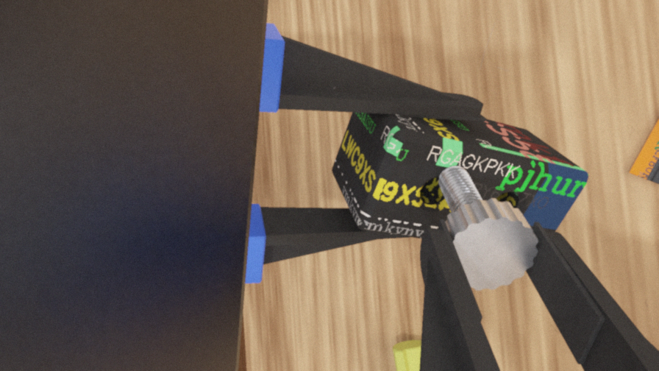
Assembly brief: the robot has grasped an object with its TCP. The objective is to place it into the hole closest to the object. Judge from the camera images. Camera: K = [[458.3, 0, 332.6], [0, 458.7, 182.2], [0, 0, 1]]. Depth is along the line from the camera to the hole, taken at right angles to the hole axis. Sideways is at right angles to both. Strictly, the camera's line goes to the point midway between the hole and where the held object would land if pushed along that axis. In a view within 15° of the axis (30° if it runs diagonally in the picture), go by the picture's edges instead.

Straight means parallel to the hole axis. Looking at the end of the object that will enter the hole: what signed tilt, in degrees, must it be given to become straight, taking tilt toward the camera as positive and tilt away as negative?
8.0°

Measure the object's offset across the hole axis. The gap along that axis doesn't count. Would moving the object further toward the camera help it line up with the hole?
No

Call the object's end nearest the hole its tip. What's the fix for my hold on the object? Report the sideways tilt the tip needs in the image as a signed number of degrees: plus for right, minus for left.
-9.1°

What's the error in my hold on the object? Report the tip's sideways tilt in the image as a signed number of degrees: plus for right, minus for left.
9.1°

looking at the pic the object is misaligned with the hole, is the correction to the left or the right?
to the left

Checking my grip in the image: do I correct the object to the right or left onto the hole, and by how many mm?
Left, 6 mm
